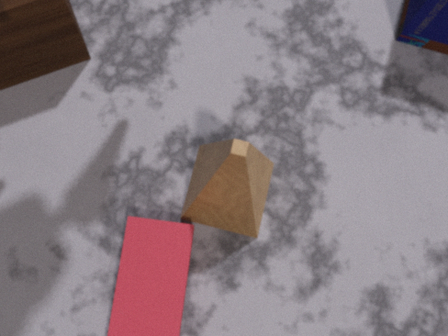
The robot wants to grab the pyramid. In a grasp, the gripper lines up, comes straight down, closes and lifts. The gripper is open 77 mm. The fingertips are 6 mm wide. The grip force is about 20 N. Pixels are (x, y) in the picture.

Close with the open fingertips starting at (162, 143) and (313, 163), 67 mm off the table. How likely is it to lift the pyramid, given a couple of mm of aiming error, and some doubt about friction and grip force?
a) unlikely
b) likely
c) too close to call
b
